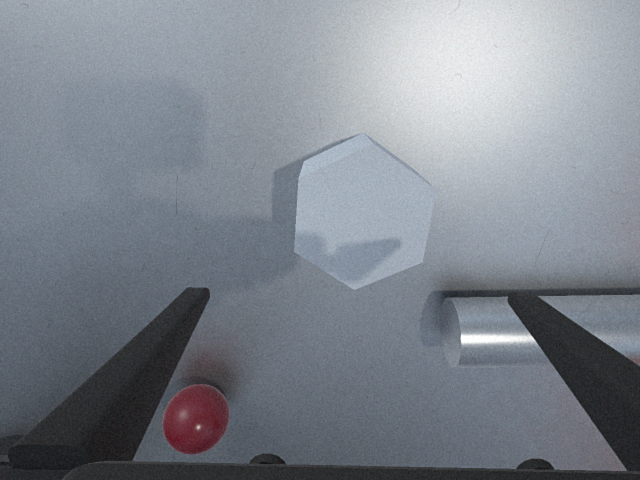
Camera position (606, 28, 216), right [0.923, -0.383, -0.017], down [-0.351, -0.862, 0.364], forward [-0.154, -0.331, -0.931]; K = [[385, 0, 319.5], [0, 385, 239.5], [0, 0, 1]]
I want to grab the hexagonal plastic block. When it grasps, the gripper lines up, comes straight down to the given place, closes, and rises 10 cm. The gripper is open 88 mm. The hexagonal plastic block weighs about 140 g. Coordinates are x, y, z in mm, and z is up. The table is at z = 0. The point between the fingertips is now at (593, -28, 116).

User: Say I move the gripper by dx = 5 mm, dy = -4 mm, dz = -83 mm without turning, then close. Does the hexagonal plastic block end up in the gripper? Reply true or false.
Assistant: true
